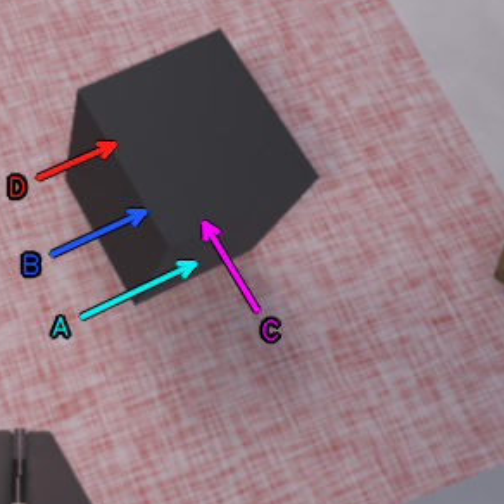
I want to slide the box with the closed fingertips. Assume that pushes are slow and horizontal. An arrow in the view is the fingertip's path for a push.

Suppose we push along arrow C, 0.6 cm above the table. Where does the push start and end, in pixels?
From (256, 310) to (204, 223)

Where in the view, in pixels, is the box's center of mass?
(174, 178)

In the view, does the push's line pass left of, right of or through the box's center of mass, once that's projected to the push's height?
Right of it

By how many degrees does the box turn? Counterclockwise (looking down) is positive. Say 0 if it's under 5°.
12
